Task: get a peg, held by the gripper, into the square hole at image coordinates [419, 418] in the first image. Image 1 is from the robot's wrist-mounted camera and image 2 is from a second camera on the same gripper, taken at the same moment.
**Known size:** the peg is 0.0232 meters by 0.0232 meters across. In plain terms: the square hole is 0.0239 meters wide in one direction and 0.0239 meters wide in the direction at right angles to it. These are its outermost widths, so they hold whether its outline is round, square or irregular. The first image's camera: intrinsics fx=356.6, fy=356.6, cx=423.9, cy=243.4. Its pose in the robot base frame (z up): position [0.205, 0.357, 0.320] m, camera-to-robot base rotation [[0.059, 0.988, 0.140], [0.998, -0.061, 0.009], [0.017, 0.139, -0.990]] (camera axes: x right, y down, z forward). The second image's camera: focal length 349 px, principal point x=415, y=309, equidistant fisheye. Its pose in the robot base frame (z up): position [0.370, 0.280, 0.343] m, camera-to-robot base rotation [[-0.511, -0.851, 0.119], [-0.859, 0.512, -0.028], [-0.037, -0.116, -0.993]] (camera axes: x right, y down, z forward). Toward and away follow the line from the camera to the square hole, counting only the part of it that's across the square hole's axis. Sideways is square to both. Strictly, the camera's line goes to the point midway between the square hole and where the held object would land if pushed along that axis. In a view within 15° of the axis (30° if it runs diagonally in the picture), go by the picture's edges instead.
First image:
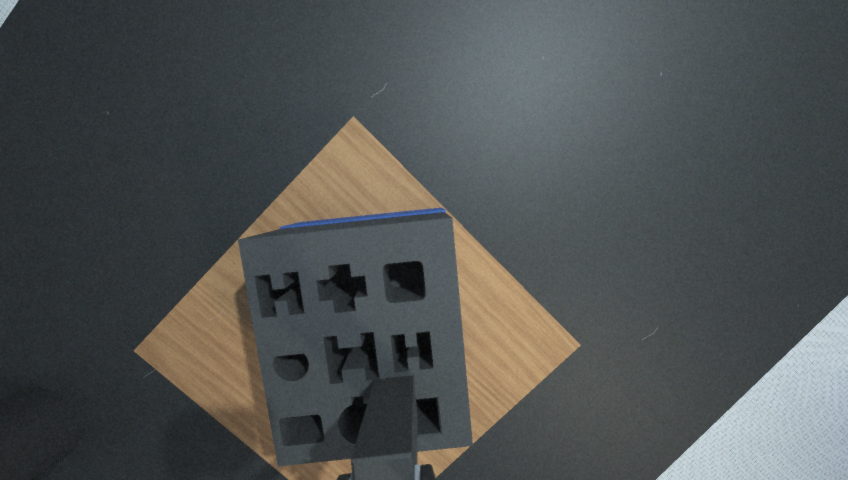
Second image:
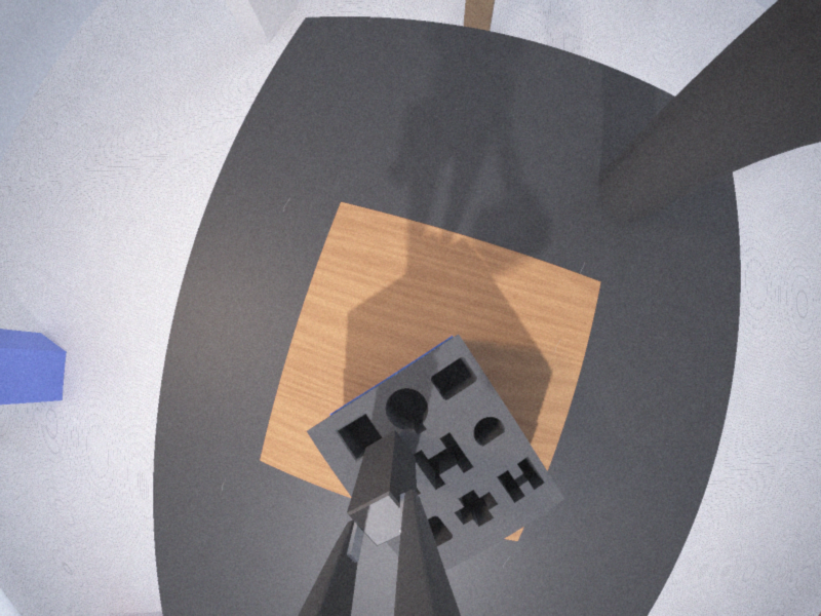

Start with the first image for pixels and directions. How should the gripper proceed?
Swing the peg's rear end 8° further from the camera, pivoting on its leading end. Move the peg 1.49 cm to the right and 1.64 cm further from the camera. Then push it straight in.
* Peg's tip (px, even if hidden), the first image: x=396, y=395
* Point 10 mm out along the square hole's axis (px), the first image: x=419, y=428
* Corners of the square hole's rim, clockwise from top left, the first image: x=398, y=402, x=436, y=398, x=440, y=433, x=402, y=437
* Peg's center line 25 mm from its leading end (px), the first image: x=393, y=415
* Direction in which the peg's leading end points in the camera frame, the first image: [-0.02, 0.00, 1.00]
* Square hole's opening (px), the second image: x=360, y=437
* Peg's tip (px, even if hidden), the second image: x=390, y=452
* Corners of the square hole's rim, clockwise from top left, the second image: x=336, y=431, x=365, y=413, x=385, y=443, x=356, y=460
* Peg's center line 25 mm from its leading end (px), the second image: x=388, y=468
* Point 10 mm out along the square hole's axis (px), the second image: x=358, y=440
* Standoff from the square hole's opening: 0.31 cm
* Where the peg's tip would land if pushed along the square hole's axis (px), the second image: x=391, y=450
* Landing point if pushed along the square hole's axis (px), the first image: x=396, y=392
